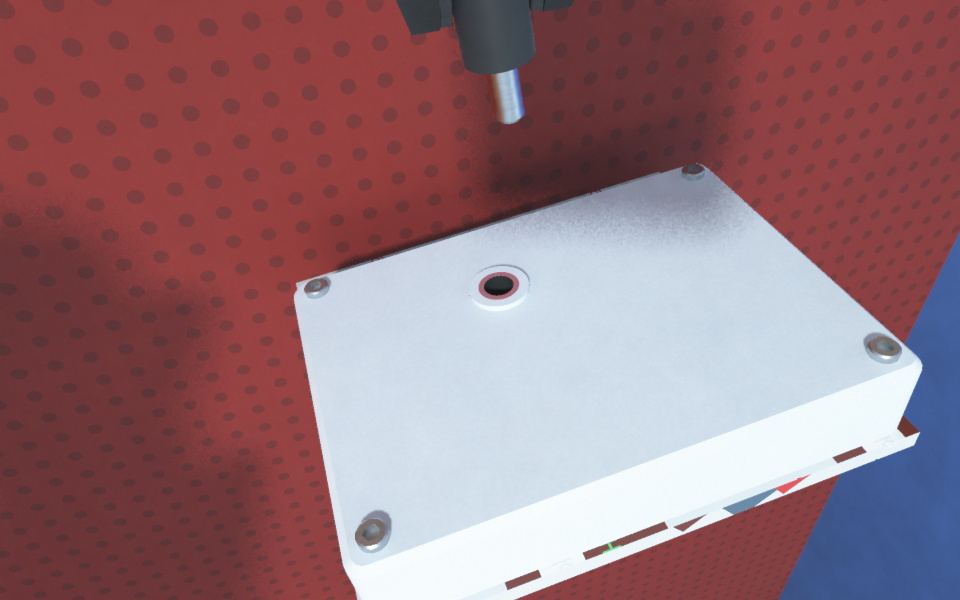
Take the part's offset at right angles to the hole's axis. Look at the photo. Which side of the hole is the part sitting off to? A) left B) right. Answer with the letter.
B

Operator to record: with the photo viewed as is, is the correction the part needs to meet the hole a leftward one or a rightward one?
Leftward

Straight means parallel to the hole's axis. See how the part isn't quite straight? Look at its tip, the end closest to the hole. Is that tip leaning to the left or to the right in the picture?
Right

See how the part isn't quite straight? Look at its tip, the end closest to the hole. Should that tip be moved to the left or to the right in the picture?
Left

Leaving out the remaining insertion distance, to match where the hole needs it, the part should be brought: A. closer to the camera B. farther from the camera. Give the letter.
A

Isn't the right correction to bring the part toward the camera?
Yes
